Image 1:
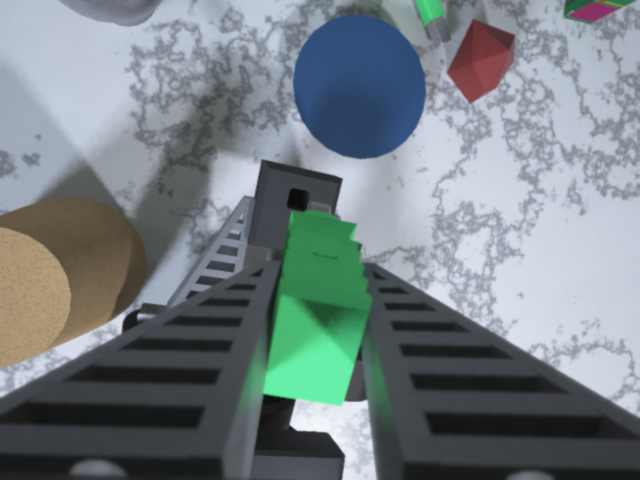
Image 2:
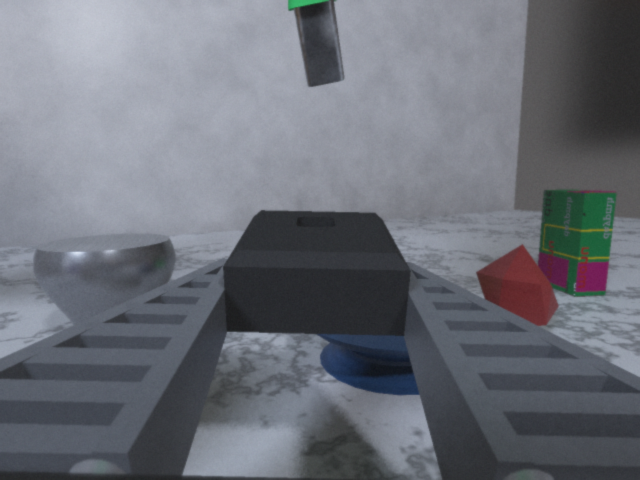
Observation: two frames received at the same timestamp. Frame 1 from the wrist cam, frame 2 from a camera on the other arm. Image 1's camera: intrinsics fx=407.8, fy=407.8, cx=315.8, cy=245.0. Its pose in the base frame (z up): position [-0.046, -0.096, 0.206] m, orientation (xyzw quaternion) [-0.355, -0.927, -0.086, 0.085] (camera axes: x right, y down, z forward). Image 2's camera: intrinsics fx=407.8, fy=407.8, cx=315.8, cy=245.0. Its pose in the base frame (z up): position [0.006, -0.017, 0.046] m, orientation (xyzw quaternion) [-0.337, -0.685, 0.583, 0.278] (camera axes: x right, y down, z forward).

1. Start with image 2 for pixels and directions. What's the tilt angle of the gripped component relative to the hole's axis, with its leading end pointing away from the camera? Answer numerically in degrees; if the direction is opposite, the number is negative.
9

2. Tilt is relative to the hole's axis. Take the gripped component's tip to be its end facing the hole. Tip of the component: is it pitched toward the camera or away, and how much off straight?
Away, 9°

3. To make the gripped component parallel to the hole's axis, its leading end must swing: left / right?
left

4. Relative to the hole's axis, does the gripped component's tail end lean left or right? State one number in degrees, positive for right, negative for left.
-11

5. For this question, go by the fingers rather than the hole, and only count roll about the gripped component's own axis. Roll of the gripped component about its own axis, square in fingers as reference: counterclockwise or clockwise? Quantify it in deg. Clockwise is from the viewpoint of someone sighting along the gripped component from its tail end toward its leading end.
10° clockwise

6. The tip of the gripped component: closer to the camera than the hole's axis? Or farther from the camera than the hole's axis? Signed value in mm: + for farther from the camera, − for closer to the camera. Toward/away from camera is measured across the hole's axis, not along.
0

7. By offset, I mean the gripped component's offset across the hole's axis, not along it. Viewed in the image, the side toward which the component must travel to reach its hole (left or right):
Left
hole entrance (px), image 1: (298, 199)
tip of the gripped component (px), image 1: (317, 213)
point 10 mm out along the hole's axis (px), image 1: (302, 203)
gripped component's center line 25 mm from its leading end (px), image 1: (317, 238)
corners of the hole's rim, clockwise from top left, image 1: (290, 187), (310, 191), (306, 212), (285, 208)
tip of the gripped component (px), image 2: (325, 82)
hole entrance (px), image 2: (315, 221)
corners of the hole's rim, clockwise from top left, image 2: (297, 216), (334, 217), (335, 227), (295, 226)
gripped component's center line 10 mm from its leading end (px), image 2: (317, 29)
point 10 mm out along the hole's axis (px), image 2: (316, 179)
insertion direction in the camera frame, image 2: [-0.02, 0.95, 0.32]
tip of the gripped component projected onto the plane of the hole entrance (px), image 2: (321, 221)
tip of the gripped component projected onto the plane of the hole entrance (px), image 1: (301, 199)
